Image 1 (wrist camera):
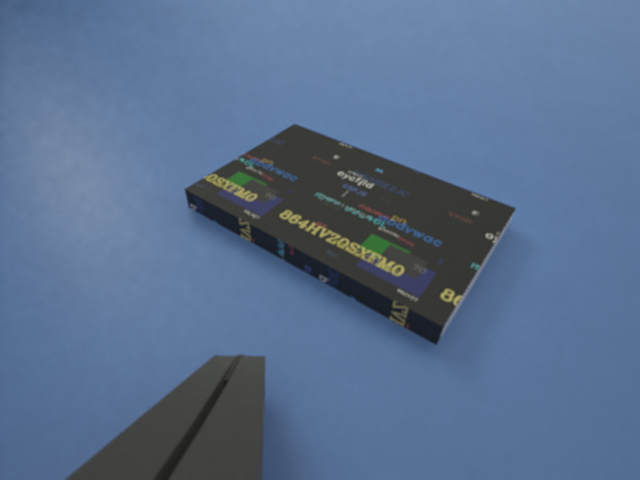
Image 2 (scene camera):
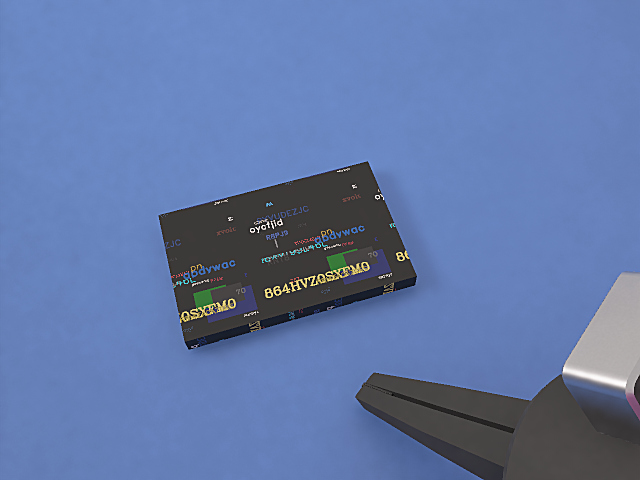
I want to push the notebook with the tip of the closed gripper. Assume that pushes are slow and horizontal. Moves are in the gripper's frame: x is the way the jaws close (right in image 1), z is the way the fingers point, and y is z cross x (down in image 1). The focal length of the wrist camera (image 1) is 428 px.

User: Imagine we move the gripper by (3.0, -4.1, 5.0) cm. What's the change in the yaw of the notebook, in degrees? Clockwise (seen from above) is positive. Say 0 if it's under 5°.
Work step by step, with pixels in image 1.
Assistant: The push goes from (240, 368) to (330, 235).
In image 1, it goes mostly up.
The center of mass is at (348, 207).
The push's line passes through the center of mass.
Pushing up, through the center of mass, slides it with almost no turn.
Answer: 0

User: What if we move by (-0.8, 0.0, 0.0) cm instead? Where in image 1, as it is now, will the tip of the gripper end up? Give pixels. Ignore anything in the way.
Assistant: (215, 368)
